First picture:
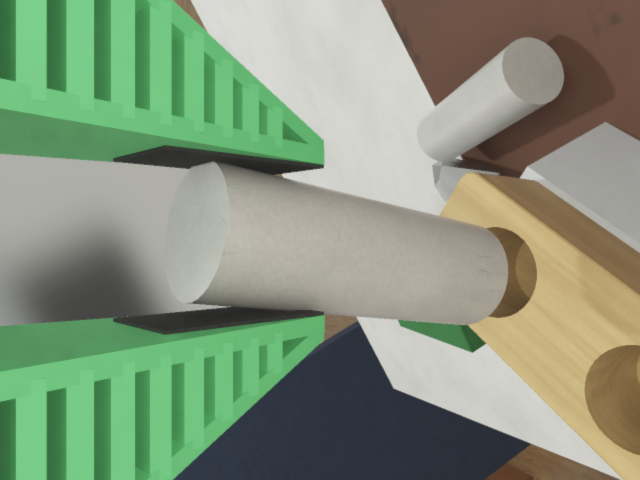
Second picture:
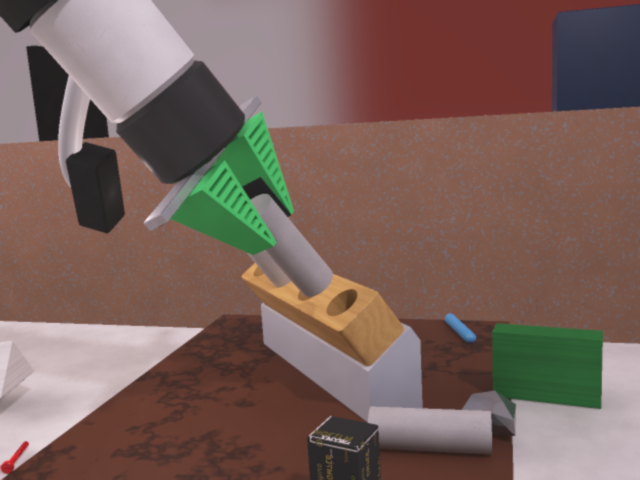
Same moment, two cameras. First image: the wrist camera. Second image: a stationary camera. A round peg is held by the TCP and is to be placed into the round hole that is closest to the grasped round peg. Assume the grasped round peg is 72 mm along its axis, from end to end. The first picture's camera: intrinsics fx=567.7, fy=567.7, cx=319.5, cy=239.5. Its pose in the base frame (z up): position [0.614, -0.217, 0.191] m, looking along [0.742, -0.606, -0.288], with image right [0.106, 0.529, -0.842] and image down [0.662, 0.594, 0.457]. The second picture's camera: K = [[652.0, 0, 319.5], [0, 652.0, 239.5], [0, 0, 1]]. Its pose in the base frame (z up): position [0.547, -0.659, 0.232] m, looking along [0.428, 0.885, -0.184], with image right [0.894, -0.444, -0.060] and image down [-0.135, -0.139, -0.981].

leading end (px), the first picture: (464, 274)
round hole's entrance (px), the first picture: (494, 272)
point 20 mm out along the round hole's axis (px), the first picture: (450, 275)
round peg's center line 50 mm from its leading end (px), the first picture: (298, 247)
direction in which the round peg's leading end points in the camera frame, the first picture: [0.79, 0.14, 0.59]
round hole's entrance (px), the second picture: (341, 302)
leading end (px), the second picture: (317, 282)
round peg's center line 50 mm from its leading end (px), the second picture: (274, 232)
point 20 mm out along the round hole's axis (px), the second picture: (325, 281)
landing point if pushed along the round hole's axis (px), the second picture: (335, 305)
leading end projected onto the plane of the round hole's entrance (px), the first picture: (512, 270)
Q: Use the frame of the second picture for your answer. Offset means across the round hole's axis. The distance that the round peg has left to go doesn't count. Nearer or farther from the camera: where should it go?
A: nearer
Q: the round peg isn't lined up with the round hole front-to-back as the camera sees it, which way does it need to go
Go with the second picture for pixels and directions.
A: forward, toward the camera
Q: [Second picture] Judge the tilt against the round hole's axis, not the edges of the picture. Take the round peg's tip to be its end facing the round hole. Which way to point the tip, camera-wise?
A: Toward the camera.
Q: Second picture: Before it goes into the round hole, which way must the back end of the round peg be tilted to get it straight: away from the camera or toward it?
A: The back end must be tilted 9° away from the camera.
